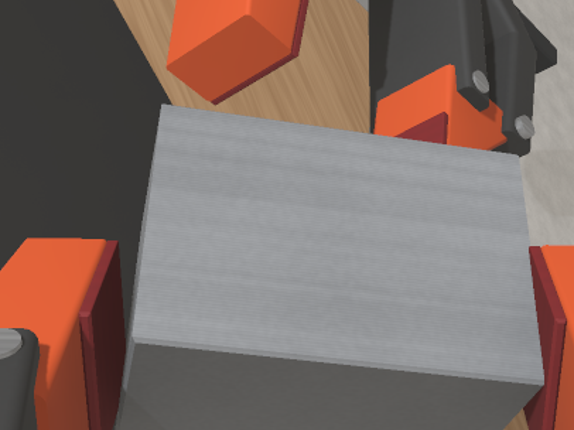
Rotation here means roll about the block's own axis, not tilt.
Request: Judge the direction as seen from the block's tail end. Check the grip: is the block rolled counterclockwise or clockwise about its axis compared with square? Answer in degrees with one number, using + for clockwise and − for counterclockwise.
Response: 12
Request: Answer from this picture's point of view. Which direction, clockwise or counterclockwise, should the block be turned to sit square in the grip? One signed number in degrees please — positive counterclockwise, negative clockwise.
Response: 12
